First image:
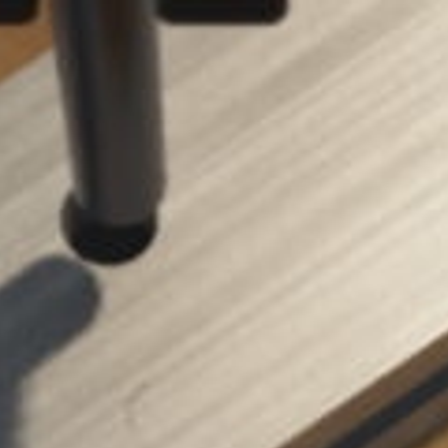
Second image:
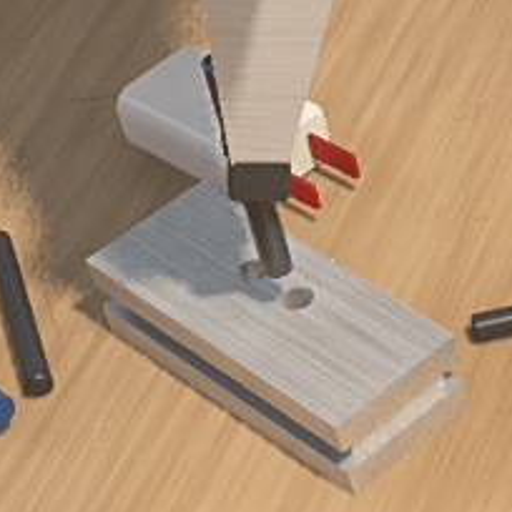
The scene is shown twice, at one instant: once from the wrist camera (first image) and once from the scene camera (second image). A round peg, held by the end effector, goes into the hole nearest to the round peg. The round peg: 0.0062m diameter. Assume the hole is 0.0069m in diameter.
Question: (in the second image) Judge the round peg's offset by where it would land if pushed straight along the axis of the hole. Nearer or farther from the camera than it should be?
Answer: nearer
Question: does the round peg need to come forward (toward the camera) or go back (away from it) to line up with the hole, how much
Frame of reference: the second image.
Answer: back, 1.0 mm
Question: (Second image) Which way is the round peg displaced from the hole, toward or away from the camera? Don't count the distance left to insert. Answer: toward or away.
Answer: toward
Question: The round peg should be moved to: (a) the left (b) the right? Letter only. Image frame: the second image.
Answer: b
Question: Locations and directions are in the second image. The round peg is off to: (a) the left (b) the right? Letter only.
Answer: a
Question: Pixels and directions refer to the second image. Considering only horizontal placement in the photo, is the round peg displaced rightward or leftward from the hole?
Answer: It's displaced leftward.
